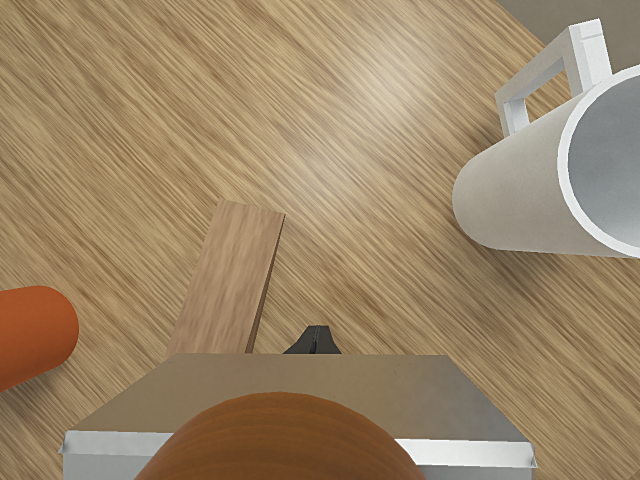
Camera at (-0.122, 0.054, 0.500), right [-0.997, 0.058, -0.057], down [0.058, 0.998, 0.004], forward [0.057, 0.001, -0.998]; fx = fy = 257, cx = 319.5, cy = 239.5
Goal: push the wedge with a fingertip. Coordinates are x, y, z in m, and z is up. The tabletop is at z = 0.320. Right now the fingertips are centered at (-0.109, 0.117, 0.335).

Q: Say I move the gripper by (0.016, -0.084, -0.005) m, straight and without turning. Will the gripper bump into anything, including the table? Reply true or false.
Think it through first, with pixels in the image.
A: Path of the gripper's tip: (318, 336) to (288, 209)
Height above the table: 0.015 m to 0.010 m
Nothing is in the way.
Answer: false

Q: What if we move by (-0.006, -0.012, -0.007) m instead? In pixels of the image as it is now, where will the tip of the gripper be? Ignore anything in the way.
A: (326, 314)
